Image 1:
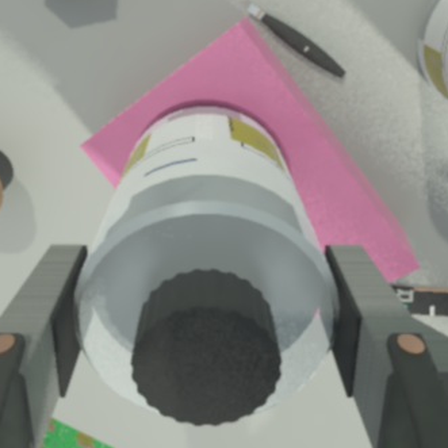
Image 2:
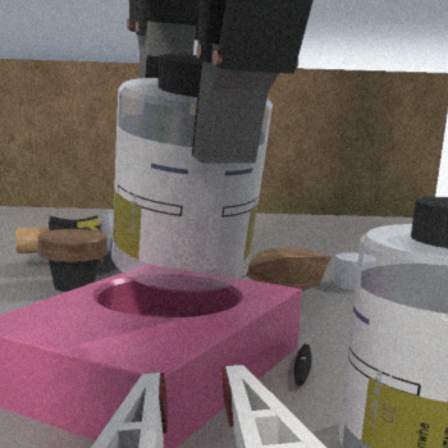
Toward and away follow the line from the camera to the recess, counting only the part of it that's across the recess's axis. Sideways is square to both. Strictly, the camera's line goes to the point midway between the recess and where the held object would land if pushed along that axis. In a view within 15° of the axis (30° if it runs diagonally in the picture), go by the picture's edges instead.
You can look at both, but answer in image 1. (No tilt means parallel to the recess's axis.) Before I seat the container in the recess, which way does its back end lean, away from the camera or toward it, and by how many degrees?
Toward the camera, by 4 degrees.
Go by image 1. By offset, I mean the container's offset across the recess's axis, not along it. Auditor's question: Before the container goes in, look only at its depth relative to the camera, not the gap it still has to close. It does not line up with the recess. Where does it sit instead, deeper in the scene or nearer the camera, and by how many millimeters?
Nearer the camera, 5.5 mm
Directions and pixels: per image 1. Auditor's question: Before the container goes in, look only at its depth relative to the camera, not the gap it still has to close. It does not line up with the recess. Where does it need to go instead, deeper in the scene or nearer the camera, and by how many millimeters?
Deeper in the scene, 5.5 mm
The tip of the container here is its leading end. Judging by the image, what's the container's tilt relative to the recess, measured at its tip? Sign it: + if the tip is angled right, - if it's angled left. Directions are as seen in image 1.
-10°
